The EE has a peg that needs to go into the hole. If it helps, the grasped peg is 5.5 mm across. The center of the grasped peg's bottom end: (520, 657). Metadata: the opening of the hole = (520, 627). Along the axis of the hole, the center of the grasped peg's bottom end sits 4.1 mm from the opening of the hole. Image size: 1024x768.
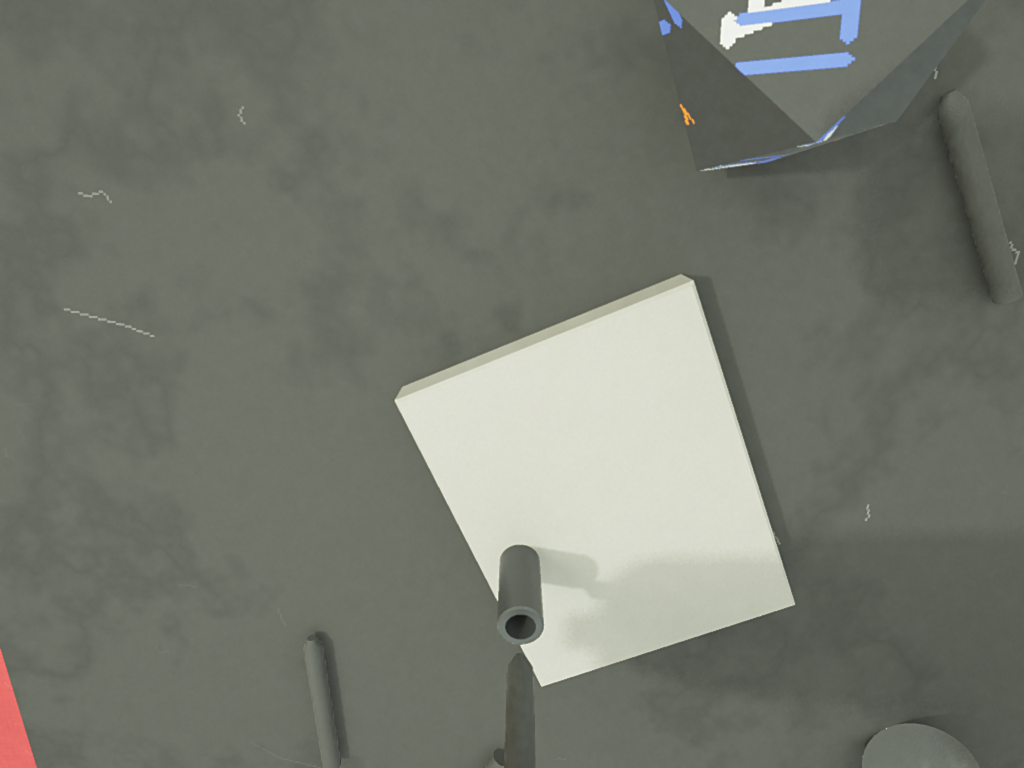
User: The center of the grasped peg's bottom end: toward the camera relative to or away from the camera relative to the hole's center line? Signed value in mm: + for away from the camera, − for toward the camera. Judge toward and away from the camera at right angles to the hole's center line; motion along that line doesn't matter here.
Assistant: 4.4
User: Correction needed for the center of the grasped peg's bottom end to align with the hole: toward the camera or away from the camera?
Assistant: toward
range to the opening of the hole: 13.6 cm
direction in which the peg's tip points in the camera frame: [0.01, -0.32, 0.95]
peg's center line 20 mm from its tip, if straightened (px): (521, 742)
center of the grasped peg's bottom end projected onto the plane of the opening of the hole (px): (520, 643)
